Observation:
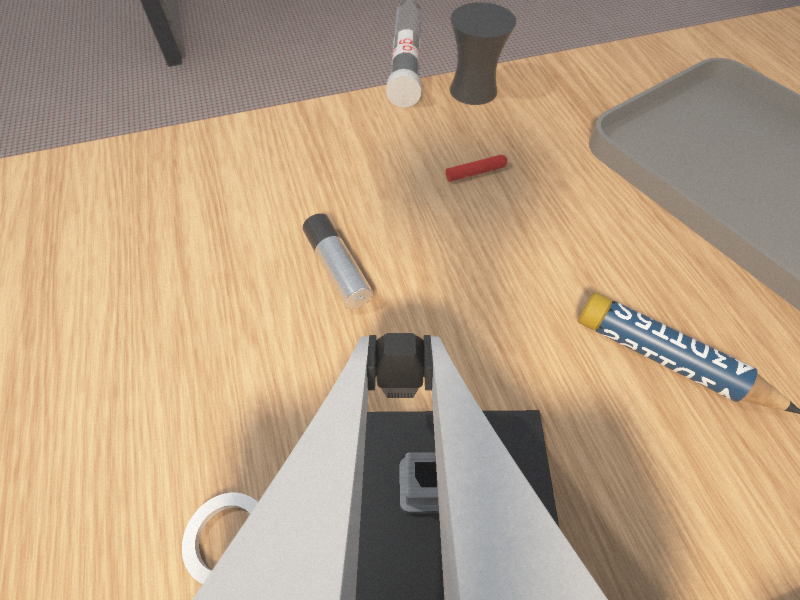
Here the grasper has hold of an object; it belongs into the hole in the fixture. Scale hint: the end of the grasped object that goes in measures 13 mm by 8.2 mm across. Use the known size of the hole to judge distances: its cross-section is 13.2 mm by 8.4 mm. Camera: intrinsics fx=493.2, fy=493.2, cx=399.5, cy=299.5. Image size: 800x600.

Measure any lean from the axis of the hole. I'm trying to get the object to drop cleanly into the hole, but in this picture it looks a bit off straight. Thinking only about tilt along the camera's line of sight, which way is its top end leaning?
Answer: Away from the camera
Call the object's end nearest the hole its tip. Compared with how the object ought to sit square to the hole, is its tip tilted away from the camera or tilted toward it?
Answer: Toward it
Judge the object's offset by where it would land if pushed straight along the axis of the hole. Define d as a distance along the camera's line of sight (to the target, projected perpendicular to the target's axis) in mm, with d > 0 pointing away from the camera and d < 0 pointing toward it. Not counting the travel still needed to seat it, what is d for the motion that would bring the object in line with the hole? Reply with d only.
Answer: -26
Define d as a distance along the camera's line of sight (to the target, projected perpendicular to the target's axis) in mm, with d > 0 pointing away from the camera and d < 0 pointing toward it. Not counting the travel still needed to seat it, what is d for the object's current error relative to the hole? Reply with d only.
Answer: 26
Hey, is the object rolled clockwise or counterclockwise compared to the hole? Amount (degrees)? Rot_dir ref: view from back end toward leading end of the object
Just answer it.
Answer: 0.6° clockwise
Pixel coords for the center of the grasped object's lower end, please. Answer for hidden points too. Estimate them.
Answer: (400, 387)
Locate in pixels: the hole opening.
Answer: (434, 474)
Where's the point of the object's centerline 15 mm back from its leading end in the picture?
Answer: (400, 366)
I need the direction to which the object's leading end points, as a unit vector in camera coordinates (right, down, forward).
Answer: [0.00, 0.60, 0.80]
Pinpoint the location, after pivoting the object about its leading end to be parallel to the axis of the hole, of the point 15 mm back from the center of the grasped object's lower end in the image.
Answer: (400, 369)
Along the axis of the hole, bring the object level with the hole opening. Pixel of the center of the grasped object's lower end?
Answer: (400, 396)
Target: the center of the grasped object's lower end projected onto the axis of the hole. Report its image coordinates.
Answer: (436, 468)
